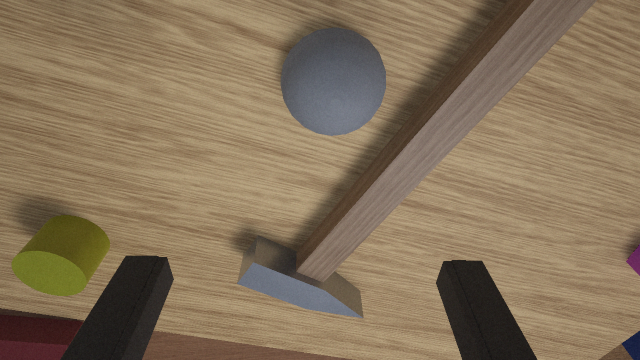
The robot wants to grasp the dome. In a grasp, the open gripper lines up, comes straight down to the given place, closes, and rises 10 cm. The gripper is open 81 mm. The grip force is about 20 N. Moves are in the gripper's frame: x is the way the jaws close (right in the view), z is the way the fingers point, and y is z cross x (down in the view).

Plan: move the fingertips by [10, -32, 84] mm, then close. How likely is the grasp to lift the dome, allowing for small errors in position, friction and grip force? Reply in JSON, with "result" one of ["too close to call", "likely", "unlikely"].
{"result": "too close to call"}

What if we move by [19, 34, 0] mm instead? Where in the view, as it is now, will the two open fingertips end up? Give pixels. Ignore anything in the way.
[243, 332] and [468, 334]

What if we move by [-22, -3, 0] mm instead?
[93, 260] and [368, 264]

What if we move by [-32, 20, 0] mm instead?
[84, 308] and [329, 310]

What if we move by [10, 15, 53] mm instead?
[240, 197] and [419, 200]

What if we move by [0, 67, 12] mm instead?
[211, 350] and [397, 351]

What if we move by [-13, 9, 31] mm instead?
[169, 220] and [378, 224]

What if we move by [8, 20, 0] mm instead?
[206, 308] and [447, 311]
